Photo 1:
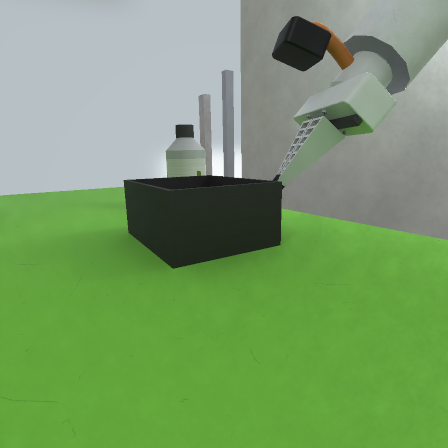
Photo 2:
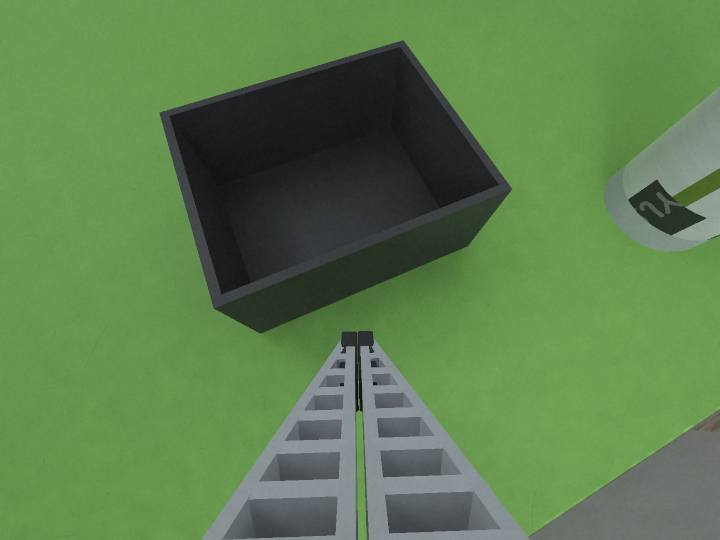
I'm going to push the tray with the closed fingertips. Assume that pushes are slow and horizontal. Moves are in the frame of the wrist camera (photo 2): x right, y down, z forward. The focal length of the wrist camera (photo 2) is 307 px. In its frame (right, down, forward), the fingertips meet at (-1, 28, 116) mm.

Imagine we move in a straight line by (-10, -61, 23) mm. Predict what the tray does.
It slides along with almost no turn.

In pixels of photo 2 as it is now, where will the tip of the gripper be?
(336, 196)

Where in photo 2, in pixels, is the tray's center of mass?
(332, 194)

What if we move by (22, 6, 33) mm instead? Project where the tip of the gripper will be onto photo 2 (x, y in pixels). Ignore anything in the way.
(402, 340)

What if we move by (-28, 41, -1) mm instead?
(281, 454)

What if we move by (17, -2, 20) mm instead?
(396, 327)
